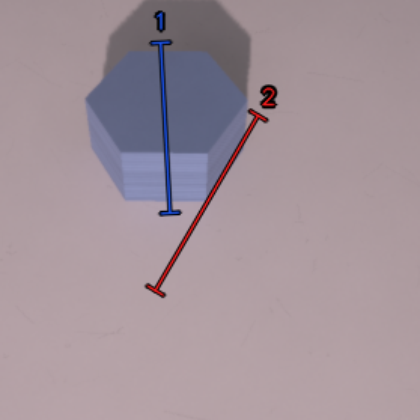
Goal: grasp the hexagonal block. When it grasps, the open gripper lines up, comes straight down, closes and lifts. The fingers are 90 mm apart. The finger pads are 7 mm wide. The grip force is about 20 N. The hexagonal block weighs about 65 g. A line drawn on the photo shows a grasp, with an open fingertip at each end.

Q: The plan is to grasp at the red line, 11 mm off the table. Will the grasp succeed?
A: No
